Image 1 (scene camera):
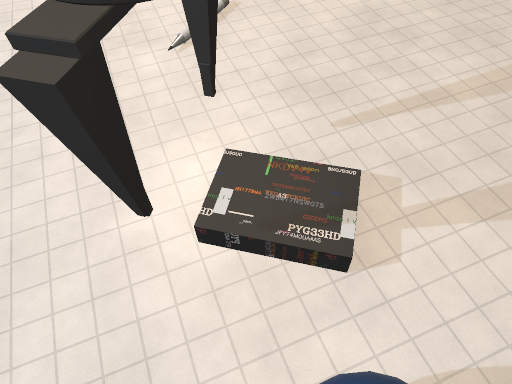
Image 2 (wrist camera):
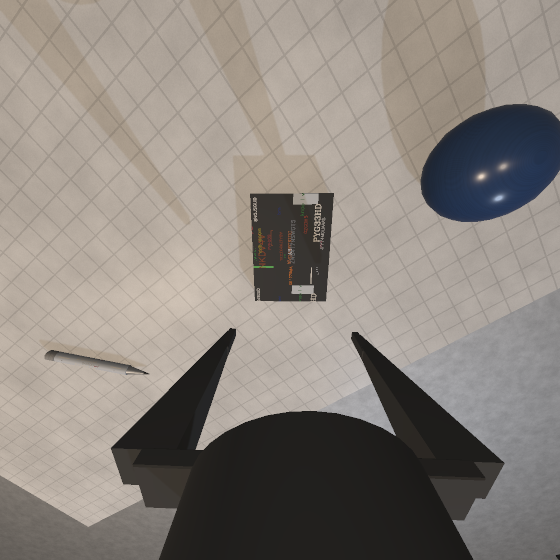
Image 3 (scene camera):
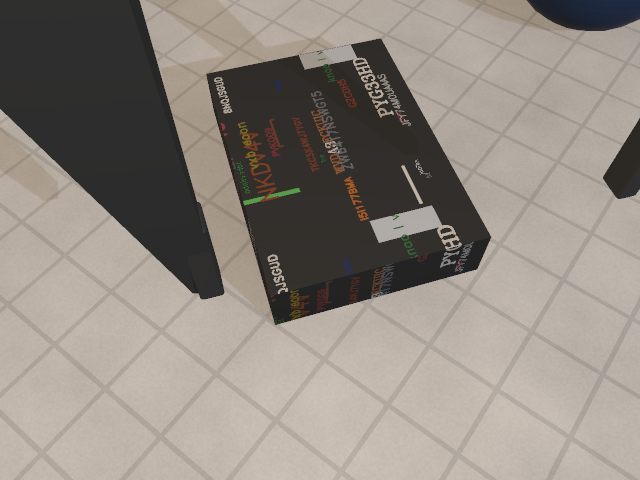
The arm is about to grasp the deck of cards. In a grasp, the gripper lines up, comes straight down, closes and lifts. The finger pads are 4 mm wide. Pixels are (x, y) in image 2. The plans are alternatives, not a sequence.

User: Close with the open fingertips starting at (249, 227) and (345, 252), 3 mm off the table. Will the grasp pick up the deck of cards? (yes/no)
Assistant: yes

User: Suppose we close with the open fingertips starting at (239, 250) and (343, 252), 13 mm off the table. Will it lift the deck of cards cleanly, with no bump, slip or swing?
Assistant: Yes.

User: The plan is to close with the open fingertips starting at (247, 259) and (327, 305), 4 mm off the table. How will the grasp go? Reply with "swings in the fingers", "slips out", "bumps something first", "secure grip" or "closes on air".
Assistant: slips out

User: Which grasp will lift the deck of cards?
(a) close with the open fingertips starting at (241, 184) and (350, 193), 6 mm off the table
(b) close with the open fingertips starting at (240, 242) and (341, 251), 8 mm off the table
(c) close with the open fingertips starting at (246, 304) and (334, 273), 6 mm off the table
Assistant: (b)

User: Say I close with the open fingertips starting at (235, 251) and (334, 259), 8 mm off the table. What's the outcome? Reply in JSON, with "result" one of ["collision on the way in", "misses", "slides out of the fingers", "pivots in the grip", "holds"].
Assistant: {"result": "holds"}

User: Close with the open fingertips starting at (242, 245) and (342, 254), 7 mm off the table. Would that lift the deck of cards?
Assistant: Yes

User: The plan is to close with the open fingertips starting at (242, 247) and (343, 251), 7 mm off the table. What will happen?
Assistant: It's held firmly, and lifts cleanly.
